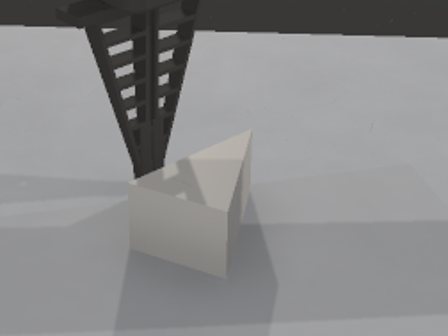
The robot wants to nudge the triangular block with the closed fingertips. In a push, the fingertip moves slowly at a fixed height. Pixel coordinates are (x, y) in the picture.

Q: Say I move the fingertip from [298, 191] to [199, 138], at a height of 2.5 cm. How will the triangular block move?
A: It slides, and turns counterclockwise by about 30° (seen from above).
